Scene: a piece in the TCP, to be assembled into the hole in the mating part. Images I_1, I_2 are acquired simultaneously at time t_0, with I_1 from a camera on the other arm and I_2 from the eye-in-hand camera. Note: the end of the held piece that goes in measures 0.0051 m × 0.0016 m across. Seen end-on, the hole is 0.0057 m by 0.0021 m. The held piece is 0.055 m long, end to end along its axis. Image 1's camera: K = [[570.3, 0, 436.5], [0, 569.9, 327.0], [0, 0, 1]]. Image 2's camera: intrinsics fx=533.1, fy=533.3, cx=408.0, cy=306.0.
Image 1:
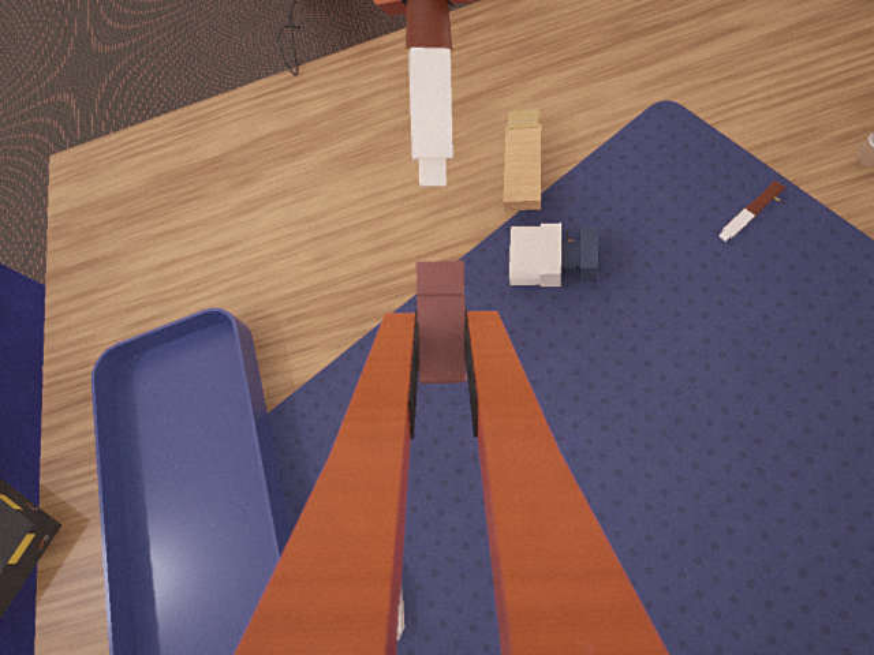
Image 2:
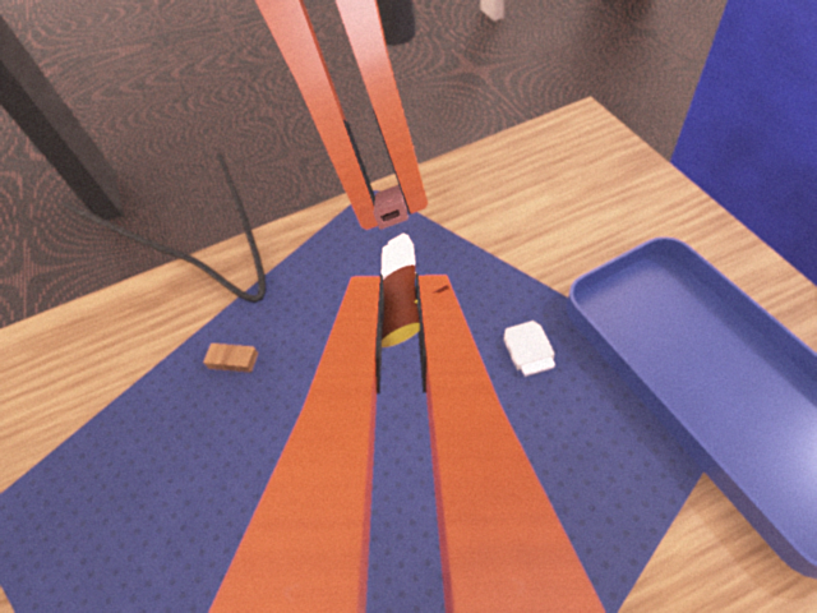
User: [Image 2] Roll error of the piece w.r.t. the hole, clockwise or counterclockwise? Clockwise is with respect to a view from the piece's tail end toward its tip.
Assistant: counterclockwise

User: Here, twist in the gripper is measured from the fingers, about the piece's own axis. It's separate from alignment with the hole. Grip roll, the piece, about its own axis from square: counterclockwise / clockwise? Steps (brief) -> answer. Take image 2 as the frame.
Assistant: Across its tip, its midline runs from (389, 244) to (405, 235)
Square in the fingers, that would run from (388, 240) to (406, 239)
So it's rolled about 30° counterclockwise
Answer: counterclockwise

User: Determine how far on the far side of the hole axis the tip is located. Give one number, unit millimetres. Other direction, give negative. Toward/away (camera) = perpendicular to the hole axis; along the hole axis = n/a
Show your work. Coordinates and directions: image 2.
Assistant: Image 2: tip at (397, 239), hole at (390, 216)
Image 1: tip at (433, 186), hole at (439, 261)
Let g be the gap along the axis, d the offset away from image 2's camera, and s the offset to the right in image 2
s ≈ 2.0 mm
In image 2 it looks 6.5 mm out along the axis: 0.29 g + 0.96 d - 0.02 s = 6.5
In image 1 it looks 14.8 mm out along the axis: 1.0 g + 0.02 d + 0.01 s = 14.8
Solving: g = 14.7 mm, d = 2.4 mm
Answer: 2.4

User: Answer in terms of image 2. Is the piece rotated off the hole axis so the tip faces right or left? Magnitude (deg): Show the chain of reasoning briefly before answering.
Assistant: Tip at (397, 239)
50 mm back along its center line: (400, 323)
If it were straight, that would be at (399, 324)
The difference has a component of 1.2 px right
At about 5.09 px/mm, that's 1.2 / 5.09 = 0.2 mm
Its tail end leans asin(0.2 / 50) = 0° that way
Answer: 0 degrees
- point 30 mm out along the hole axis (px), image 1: (436, 101)
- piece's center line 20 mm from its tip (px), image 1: (430, 80)
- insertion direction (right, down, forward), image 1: [0.02, 0.99, 0.14]
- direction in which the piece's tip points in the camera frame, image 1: [0.03, 0.99, 0.14]
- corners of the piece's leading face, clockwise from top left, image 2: (388, 242), (404, 233), (406, 237), (391, 246)
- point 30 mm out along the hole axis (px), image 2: (390, 250)
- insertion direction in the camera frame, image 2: [-0.02, -0.44, 0.90]
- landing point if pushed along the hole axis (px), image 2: (397, 223)
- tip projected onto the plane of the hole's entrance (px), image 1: (434, 261)
